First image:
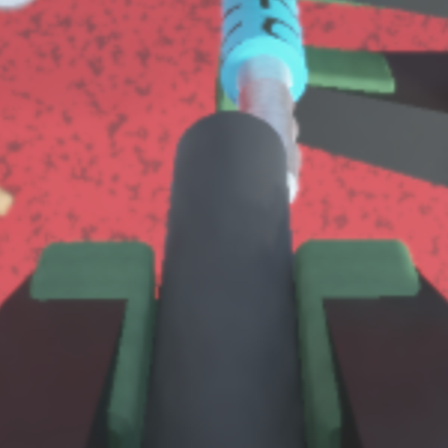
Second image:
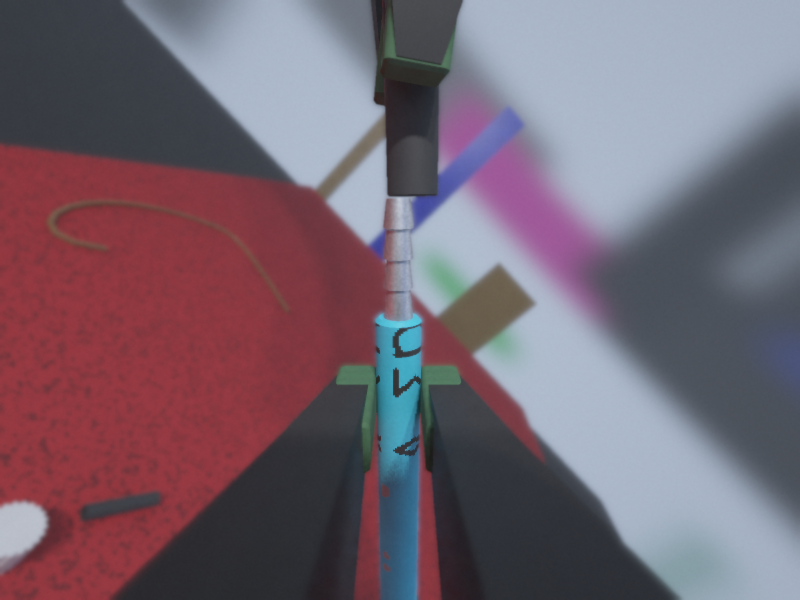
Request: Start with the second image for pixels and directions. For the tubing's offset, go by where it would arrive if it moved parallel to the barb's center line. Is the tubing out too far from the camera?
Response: Yes
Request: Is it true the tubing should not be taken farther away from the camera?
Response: Yes
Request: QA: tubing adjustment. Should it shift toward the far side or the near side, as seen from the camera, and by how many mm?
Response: Near side, 3.3 mm
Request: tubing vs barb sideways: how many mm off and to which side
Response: 2.2 mm, right
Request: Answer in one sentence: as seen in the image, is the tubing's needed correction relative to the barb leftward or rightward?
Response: Its needed correction is leftward.
